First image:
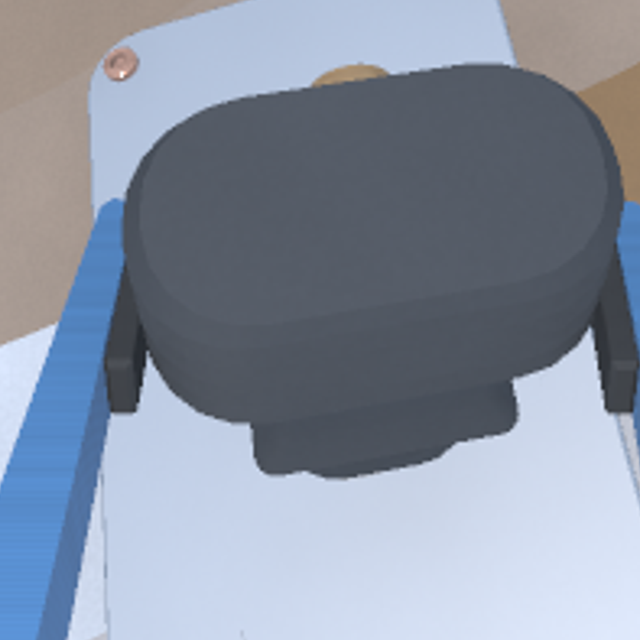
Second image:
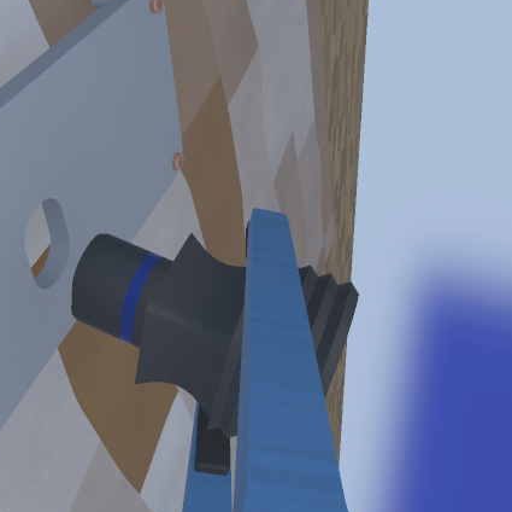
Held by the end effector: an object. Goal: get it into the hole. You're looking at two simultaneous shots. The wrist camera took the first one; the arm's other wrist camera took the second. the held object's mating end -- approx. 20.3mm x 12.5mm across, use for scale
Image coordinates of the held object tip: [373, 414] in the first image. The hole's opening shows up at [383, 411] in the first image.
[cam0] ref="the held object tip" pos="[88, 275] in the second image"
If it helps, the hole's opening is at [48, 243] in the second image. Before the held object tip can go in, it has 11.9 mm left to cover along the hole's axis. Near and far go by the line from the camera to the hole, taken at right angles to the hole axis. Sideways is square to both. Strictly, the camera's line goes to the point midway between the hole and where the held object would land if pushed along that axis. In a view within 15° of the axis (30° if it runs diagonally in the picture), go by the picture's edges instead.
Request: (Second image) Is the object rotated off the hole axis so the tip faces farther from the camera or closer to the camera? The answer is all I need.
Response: closer
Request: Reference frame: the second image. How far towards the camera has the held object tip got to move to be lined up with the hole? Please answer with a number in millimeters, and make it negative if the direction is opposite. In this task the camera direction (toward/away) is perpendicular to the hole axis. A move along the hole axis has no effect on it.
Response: -2
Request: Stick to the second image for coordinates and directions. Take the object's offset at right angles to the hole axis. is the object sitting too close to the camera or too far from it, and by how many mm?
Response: too close to the camera, 2 mm
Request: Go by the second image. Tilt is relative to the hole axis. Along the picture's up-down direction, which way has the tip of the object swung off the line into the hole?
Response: Upward
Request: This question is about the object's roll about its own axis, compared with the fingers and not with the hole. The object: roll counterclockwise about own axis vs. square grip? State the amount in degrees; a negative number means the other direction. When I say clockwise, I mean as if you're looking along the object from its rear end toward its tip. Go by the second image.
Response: 10
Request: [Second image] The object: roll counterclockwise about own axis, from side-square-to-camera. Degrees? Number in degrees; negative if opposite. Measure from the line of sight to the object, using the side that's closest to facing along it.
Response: -35
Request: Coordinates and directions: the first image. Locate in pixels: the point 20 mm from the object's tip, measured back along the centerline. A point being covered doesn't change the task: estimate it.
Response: [374, 335]
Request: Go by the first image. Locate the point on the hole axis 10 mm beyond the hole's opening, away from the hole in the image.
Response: [362, 381]
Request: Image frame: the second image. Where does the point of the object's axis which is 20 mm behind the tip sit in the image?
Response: [180, 315]
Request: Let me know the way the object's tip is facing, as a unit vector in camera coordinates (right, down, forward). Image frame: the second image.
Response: [-0.92, -0.34, 0.18]
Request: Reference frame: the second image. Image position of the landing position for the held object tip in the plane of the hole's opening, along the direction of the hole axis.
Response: [37, 262]
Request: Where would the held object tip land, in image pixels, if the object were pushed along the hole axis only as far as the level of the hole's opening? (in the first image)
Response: [397, 448]
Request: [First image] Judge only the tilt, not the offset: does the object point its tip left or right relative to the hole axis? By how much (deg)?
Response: 14° left
